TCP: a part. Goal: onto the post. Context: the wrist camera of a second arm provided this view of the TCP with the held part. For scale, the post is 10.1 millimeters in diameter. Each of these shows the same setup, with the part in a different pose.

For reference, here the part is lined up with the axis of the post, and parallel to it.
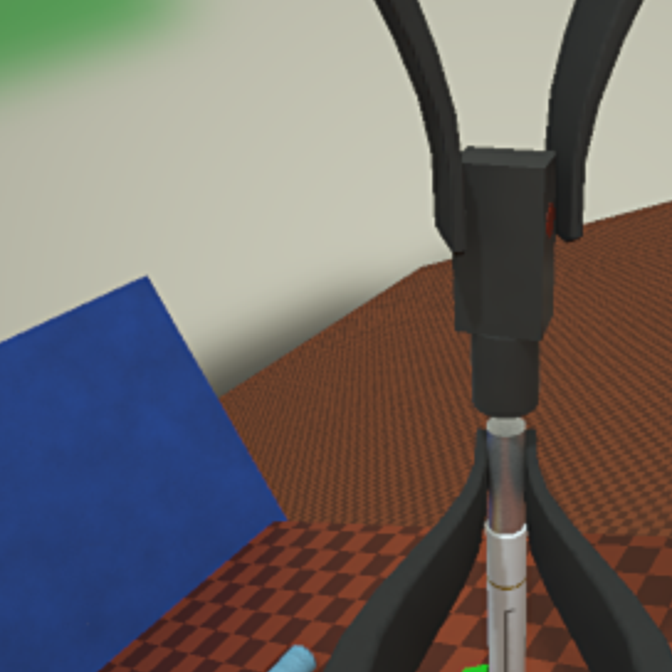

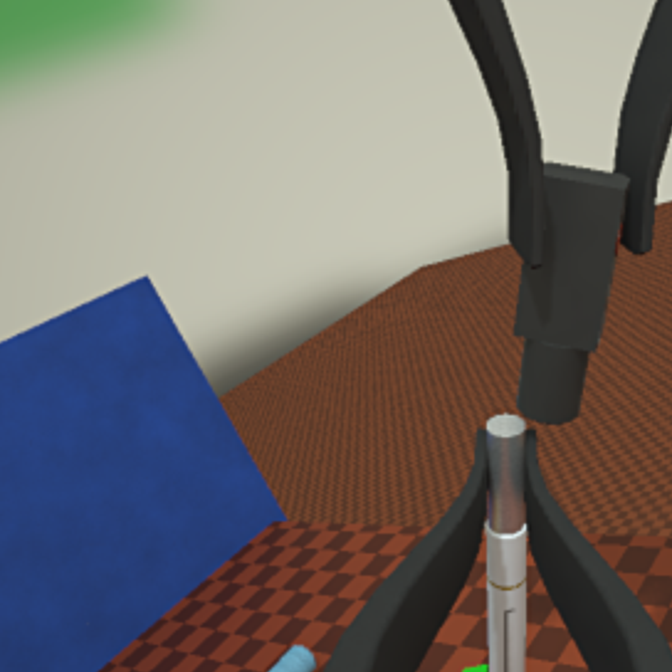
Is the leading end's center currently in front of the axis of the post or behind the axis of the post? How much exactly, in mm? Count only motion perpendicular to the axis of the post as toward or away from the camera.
5.7 mm behind
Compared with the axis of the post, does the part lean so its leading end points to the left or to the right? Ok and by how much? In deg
6 deg left
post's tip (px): (505, 425)
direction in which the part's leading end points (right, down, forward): [-0.11, 0.89, 0.44]

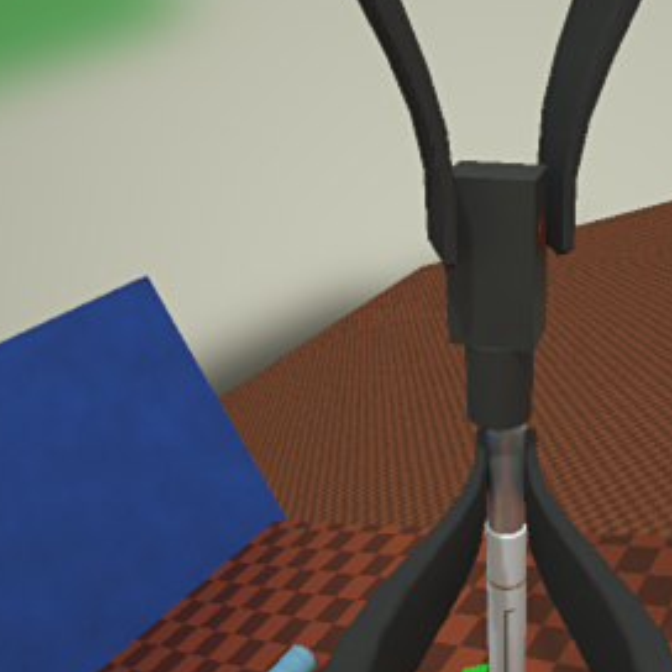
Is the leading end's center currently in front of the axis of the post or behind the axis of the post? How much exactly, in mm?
0.6 mm in front
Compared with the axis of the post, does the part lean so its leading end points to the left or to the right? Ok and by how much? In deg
0 deg
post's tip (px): (505, 425)
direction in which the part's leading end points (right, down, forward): [0.00, 0.90, 0.45]

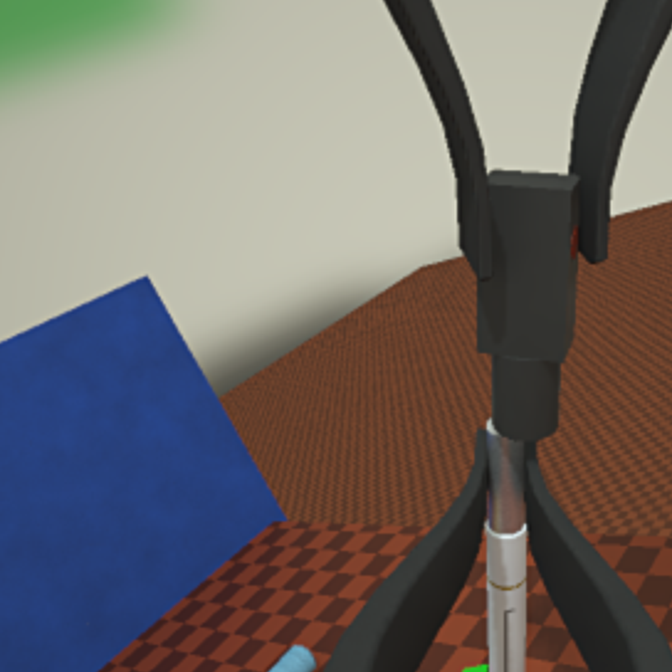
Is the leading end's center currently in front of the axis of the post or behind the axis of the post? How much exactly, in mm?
3.1 mm in front
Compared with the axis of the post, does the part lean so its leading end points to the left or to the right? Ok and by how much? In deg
1 deg left
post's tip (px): (505, 425)
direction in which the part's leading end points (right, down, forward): [-0.01, 0.91, 0.42]

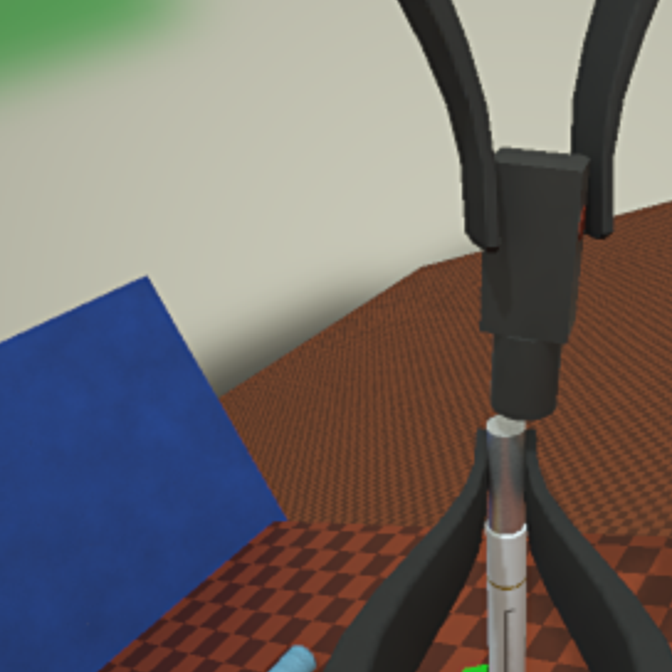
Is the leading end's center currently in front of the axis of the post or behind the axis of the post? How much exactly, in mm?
0.6 mm in front
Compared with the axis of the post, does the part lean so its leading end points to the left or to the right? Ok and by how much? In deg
3 deg left
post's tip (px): (505, 425)
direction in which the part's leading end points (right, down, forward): [-0.05, 0.89, 0.45]

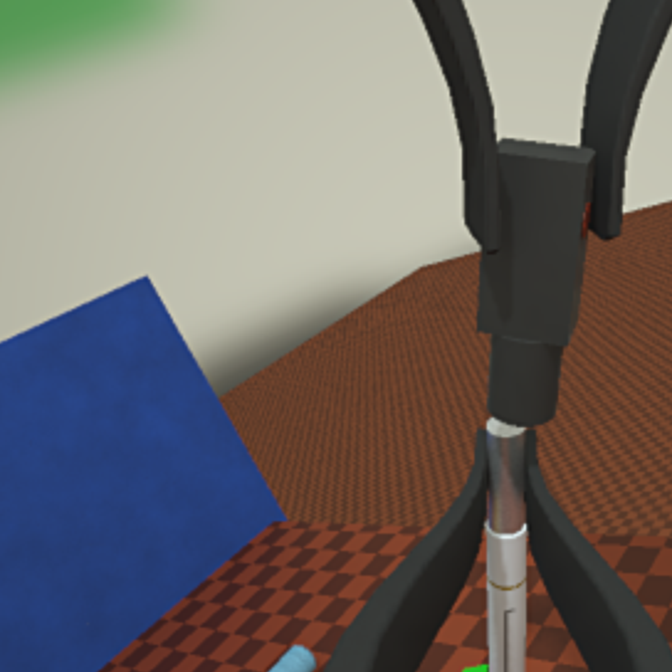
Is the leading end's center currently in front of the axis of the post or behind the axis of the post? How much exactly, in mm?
8.7 mm in front
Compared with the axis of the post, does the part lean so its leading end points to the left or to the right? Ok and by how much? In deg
4 deg left
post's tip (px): (505, 425)
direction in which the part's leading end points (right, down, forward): [-0.07, 0.89, 0.45]

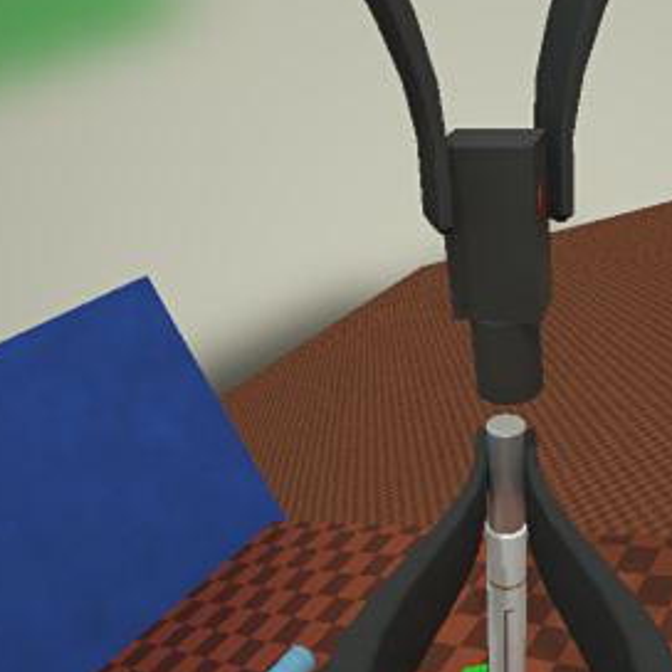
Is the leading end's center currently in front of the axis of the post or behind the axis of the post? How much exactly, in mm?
1.1 mm in front
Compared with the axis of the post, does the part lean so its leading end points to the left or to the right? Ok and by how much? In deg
4 deg right
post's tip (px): (505, 425)
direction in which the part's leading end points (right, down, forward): [0.06, 0.87, 0.49]

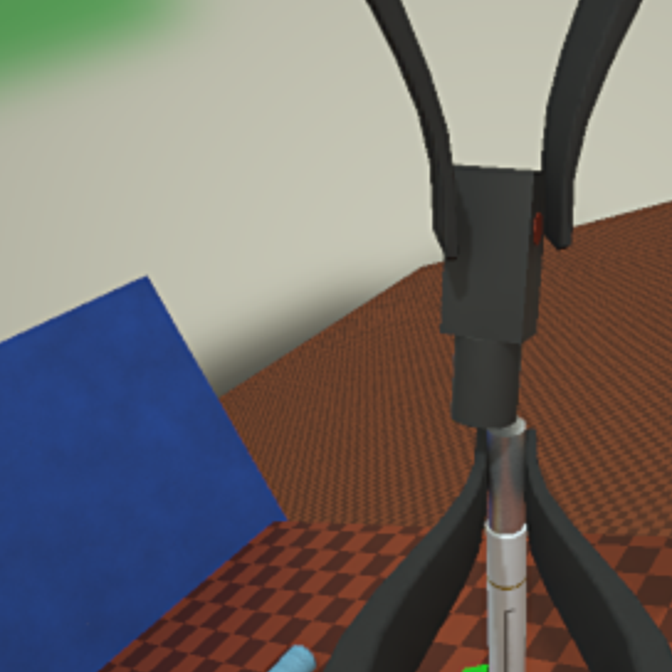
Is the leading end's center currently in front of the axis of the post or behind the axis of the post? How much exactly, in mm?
1.5 mm in front
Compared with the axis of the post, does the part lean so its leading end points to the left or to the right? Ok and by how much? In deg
4 deg left
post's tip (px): (505, 425)
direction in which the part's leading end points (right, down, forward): [-0.07, 0.97, 0.22]
